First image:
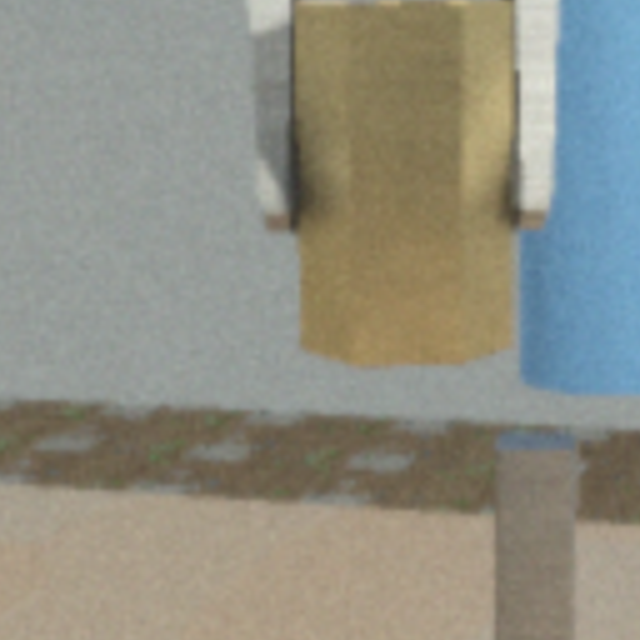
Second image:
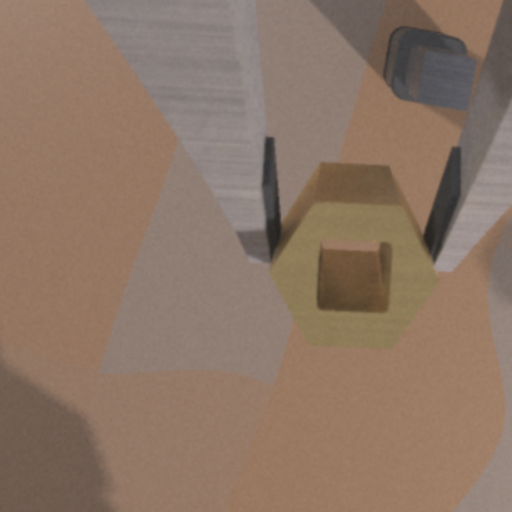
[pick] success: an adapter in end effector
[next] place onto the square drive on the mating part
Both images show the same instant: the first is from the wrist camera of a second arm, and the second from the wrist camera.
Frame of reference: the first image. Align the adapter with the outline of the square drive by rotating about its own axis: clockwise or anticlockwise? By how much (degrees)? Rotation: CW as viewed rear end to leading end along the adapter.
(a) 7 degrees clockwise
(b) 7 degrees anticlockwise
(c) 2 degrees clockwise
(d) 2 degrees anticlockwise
a
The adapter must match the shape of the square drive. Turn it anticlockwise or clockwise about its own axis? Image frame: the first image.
clockwise
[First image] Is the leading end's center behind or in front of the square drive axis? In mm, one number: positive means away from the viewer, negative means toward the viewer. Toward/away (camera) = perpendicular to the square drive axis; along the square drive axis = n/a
-24
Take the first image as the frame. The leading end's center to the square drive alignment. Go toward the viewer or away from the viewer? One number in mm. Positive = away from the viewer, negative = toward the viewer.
+24
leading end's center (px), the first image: (406, 349)
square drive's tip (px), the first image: (536, 440)
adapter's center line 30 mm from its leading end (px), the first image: (403, 73)
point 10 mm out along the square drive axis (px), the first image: (536, 360)
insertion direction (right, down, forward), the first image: [0.02, 0.98, 0.18]
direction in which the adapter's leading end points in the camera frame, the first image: [0.02, 0.98, 0.18]
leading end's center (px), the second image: (351, 221)
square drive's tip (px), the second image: (446, 81)
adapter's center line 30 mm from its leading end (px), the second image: (353, 263)
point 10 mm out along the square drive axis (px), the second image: (452, 84)
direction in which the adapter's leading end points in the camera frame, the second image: [-0.03, -0.21, 0.98]
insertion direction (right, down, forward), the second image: [-0.03, -0.21, 0.98]
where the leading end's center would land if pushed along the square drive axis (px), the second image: (351, 205)
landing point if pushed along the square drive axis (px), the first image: (407, 489)
